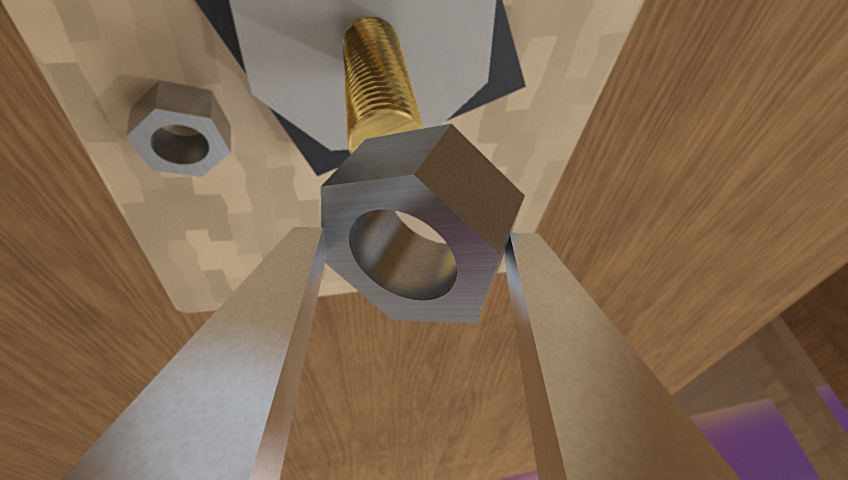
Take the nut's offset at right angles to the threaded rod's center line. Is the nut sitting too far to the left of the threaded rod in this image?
No

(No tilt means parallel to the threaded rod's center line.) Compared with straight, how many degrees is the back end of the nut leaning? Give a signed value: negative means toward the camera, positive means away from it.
-6°

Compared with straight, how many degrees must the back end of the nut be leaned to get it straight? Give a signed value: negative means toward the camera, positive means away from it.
+6°

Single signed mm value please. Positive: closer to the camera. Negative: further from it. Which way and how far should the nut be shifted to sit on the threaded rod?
-4

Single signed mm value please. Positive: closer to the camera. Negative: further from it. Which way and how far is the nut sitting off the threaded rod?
4

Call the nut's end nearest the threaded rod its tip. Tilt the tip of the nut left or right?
Left

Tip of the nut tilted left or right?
Right
